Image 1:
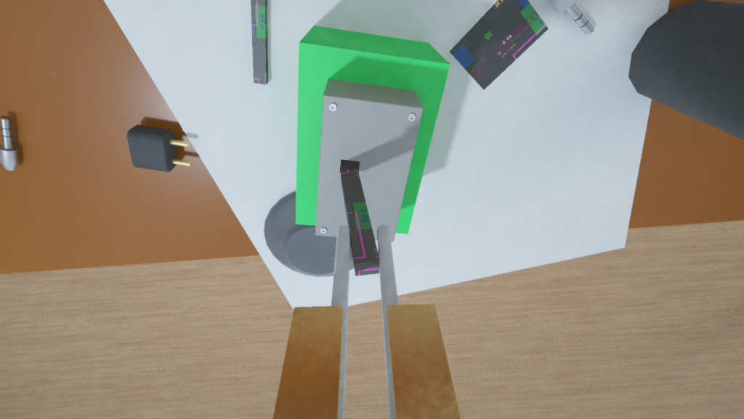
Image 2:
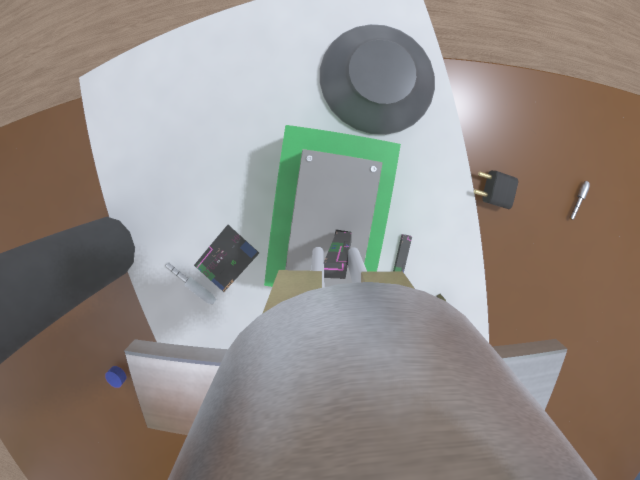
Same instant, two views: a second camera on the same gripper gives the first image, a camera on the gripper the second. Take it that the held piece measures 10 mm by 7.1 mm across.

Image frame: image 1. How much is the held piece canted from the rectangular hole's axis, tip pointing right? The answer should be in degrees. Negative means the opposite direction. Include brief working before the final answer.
Tip at (349, 175)
50 mm back along its center line: (359, 228)
If it were straight, that would be at (346, 227)
The difference has a component of 13.2 px right
At about 2.19 px/mm, that's 13.2 / 2.19 = 6.0 mm
Its rear end leans asin(6.0 / 50) = 7° that way, so its tip points left
Answer: -7

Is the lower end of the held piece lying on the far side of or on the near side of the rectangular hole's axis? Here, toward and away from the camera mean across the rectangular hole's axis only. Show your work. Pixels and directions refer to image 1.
Image 1: tip at (349, 175), rectangular hole at (349, 166)
Image 2: tip at (343, 237), rectangular hole at (342, 236)
Let g be the gap along the axis, d the offset away from image 1's camera, and s the offset to the right in image 1
s ≈ -0.1 mm
In image 1 it looks 4.6 mm out along the axis: 0.46 g + 0.89 d = 4.6
In image 2 it looks 0.5 mm out along the axis: 0.23 g - 0.91 d - 0.36 s = 0.5
Solving: g = 7.4 mm, d = 1.4 mm
Answer: far side

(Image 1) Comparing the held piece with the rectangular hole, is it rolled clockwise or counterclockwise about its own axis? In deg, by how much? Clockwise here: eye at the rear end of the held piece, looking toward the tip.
8° counterclockwise
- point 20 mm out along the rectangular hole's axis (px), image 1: (349, 183)
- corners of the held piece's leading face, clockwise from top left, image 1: (340, 170), (357, 168), (358, 179), (340, 180)
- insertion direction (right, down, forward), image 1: [-0.03, -0.56, 0.83]
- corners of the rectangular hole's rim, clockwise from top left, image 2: (335, 229), (352, 231), (349, 243), (333, 241)
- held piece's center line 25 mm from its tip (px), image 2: (341, 245)
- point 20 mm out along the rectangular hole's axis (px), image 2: (344, 243)
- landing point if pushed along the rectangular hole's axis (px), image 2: (343, 234)
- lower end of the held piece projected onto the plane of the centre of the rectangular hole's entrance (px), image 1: (349, 168)

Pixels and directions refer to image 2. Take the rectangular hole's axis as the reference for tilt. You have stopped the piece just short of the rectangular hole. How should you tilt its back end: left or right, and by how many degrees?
Right, 7°
